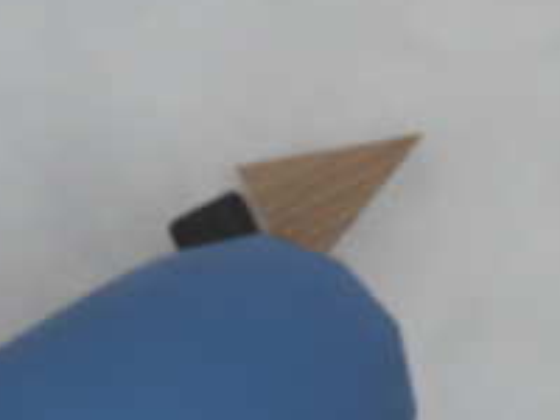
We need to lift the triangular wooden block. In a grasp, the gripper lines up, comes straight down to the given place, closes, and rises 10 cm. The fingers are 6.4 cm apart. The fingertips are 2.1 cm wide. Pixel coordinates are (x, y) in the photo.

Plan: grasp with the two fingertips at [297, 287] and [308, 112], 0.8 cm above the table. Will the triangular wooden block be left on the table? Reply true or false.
false
